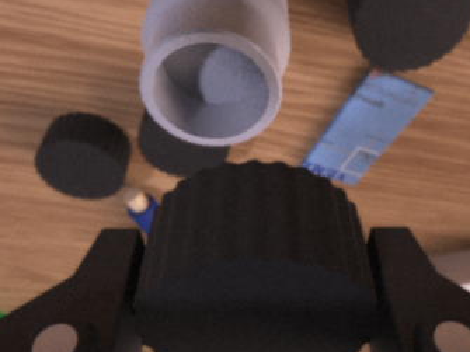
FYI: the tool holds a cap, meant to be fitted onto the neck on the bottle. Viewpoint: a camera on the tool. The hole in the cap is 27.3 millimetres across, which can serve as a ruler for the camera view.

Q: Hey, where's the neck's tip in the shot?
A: [211, 95]
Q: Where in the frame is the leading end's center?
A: [255, 236]
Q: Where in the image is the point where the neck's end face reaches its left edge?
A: [142, 91]
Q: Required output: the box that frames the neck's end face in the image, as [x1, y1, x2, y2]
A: [142, 32, 279, 145]
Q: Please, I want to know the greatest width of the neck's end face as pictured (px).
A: 138 px
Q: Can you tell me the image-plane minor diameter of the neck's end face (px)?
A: 111 px
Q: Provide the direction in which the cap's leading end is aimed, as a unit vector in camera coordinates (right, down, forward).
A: [-0.01, -0.71, 0.70]
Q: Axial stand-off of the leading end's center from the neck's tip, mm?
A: 25.0 mm
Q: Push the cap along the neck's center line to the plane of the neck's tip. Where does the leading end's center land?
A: [255, 132]
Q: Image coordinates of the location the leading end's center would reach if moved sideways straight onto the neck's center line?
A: [199, 201]
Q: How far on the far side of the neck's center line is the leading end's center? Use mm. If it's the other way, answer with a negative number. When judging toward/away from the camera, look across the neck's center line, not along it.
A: +8.1
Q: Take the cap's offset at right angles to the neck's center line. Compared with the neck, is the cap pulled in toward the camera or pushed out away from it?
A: Pushed out
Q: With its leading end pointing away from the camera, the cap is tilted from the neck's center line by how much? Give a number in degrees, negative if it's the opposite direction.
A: +3
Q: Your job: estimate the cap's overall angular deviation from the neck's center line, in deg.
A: 3 degrees
